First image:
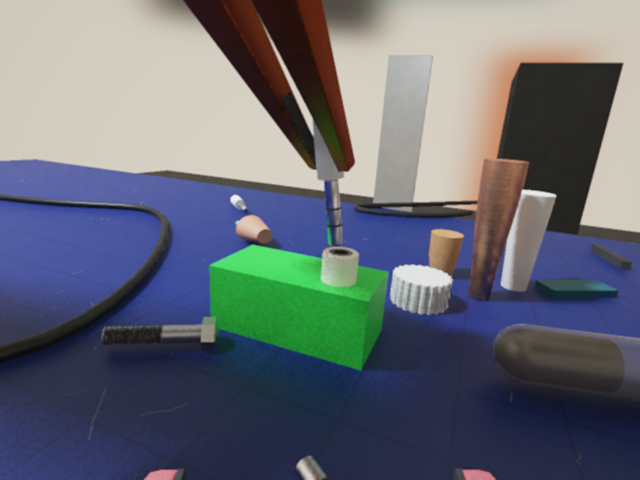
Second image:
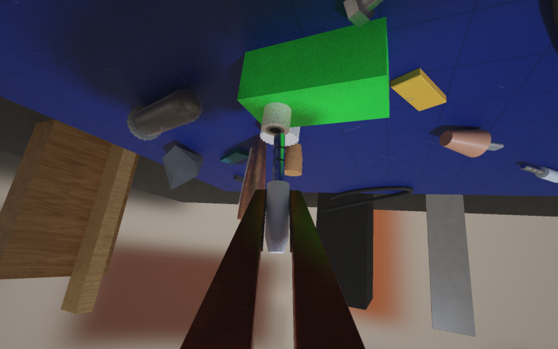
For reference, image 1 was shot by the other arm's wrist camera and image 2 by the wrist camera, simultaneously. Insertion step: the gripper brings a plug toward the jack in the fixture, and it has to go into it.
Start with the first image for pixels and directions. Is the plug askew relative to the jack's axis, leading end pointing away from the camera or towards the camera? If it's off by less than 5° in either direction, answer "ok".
ok
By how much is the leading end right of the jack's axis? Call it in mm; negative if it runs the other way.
-2.6
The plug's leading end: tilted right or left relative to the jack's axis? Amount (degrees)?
right, 8.3°
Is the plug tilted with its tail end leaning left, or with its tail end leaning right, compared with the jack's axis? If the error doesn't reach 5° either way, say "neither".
left
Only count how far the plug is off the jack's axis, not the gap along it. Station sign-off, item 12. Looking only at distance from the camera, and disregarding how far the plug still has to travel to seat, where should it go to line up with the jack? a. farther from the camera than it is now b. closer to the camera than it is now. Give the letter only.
b
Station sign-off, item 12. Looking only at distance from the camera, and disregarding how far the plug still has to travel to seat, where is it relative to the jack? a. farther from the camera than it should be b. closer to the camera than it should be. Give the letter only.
a
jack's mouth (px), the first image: [340, 252]
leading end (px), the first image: [335, 244]
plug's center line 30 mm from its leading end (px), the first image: [330, 178]
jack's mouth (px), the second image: [275, 130]
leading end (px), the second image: [279, 134]
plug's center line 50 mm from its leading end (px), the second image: [277, 222]
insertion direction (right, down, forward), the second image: [0.11, -0.96, 0.28]
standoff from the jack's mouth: 2.8 mm
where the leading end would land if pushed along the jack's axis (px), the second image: [280, 130]
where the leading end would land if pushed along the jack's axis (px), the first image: [335, 250]
